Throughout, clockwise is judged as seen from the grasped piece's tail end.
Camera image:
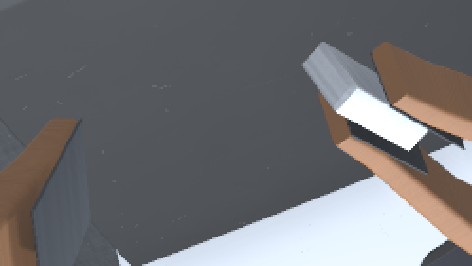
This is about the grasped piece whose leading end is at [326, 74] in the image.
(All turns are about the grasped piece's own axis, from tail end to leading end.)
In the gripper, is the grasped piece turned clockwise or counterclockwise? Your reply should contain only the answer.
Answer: Clockwise
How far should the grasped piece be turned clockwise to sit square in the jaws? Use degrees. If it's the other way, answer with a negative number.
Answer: -15.1
